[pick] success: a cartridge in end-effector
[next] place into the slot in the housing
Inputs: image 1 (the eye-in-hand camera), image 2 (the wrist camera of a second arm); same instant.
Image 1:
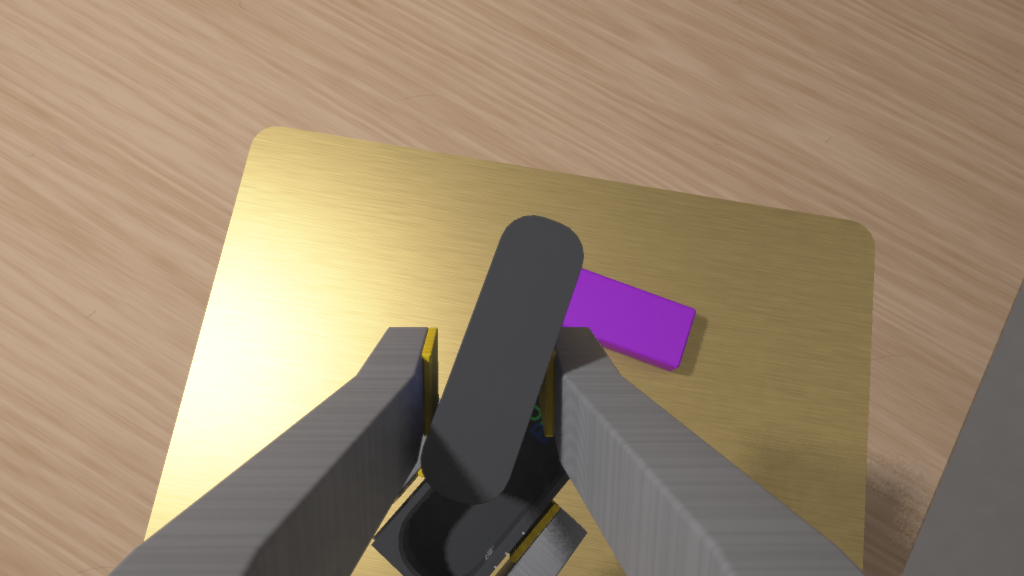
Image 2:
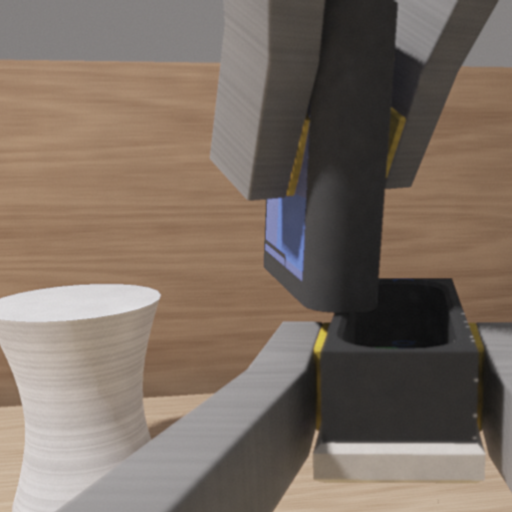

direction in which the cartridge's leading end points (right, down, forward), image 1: [-0.09, 0.19, 0.98]
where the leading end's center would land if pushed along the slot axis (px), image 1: (484, 376)
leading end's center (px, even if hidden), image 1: (484, 376)
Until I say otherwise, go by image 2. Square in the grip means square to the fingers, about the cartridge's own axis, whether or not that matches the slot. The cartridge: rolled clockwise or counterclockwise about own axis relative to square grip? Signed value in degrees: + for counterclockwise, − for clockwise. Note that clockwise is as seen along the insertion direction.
-20
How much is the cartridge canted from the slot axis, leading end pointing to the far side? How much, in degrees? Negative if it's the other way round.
0
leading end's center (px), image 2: (314, 284)
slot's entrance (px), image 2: (399, 307)
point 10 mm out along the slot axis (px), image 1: (498, 482)
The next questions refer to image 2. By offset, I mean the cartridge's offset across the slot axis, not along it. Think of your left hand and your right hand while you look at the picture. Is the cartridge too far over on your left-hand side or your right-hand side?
It's too far over on the left-hand side.
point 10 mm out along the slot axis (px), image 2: (399, 261)
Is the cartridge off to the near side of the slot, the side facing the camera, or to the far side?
far
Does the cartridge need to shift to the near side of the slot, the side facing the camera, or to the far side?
near
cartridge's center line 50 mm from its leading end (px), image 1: (500, 359)
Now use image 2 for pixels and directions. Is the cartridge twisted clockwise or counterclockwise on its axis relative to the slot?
counterclockwise
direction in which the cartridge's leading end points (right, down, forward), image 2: [-0.07, 0.98, 0.20]
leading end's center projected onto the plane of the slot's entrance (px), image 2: (314, 289)
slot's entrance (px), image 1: (497, 481)
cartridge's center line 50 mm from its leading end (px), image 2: (325, 65)
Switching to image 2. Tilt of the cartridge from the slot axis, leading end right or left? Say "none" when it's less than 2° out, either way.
left
